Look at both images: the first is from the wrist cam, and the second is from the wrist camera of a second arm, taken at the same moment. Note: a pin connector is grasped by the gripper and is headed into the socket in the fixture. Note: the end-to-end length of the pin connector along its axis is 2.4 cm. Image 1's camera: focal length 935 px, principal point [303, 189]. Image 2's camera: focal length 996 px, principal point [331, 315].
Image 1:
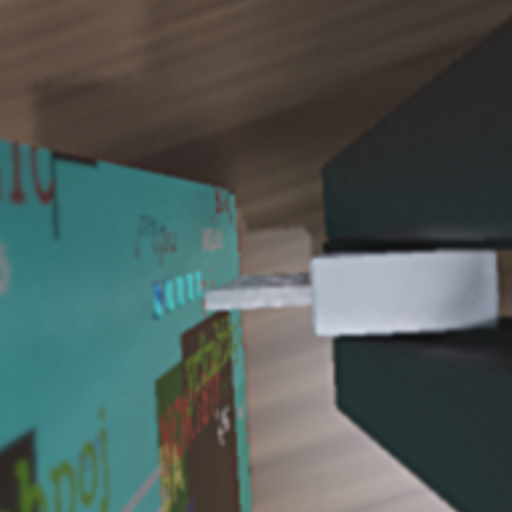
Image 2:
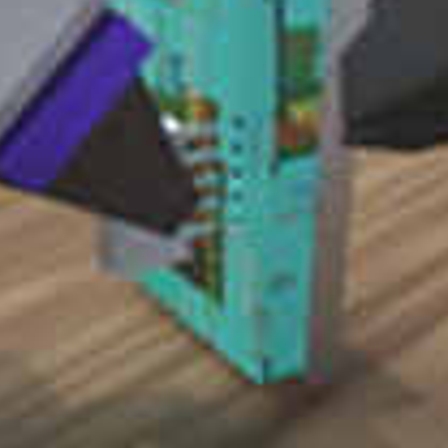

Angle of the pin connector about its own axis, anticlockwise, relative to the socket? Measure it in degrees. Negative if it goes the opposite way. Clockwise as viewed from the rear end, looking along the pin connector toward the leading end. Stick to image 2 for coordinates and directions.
0
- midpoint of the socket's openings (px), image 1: [180, 292]
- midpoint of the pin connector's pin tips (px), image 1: [224, 290]
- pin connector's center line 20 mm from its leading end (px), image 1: [435, 279]
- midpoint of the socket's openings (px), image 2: [236, 175]
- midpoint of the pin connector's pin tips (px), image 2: [217, 179]
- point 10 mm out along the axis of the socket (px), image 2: [191, 187]
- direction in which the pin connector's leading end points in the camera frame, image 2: [0.78, -0.29, 0.56]
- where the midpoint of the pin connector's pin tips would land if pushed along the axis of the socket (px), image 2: [236, 174]
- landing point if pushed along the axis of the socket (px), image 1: [179, 293]
